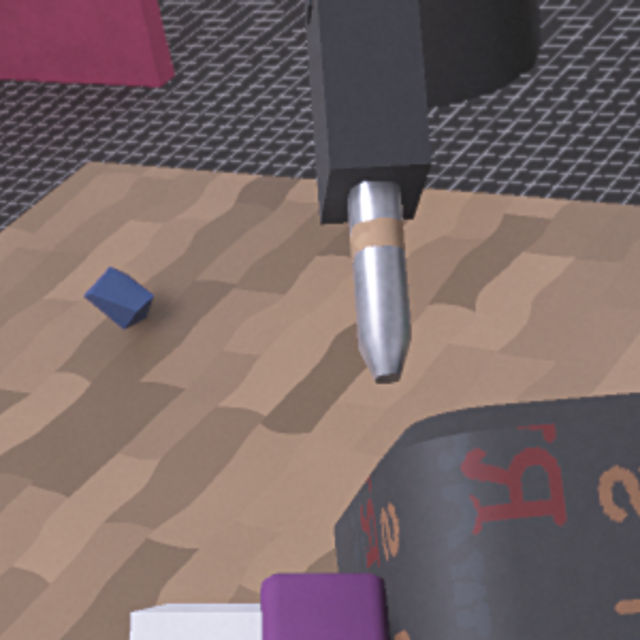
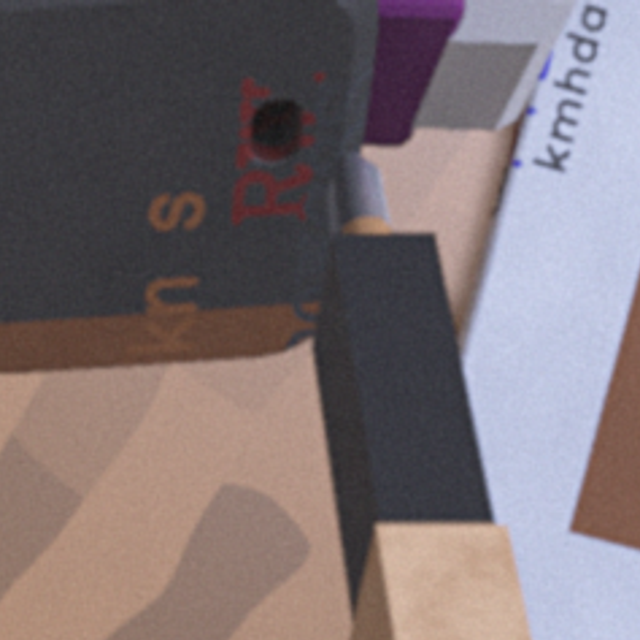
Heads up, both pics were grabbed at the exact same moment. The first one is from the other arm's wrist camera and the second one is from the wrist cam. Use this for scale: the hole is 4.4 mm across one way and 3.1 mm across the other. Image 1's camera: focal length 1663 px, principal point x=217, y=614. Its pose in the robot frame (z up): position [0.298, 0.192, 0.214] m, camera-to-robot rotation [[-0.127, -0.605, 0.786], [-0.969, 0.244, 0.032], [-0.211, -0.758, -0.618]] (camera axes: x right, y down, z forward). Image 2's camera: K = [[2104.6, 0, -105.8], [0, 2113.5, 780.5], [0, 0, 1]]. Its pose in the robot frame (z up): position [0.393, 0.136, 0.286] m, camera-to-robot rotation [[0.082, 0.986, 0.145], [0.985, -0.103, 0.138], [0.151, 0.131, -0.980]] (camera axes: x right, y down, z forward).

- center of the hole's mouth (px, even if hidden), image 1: x=461, y=446
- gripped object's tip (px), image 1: x=388, y=378
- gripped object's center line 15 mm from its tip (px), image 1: x=368, y=123
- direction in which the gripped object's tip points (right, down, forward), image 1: [0.06, 0.99, -0.14]
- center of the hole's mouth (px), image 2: x=276, y=132
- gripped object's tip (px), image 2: x=349, y=167
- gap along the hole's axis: 4.1 mm
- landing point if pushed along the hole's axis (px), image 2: x=339, y=124
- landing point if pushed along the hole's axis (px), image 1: x=396, y=451

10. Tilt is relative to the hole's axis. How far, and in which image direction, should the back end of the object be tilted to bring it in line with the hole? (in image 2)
2.4° to the right

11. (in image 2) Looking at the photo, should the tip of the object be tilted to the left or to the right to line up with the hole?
To the left.

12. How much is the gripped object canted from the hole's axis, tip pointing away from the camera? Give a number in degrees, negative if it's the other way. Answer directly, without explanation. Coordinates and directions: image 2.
-0.3

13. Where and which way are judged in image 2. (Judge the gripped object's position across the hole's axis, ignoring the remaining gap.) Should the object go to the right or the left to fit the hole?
It should go to the left.

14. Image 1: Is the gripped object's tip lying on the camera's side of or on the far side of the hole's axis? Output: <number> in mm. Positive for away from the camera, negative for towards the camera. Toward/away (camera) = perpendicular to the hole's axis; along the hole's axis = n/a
-1.0
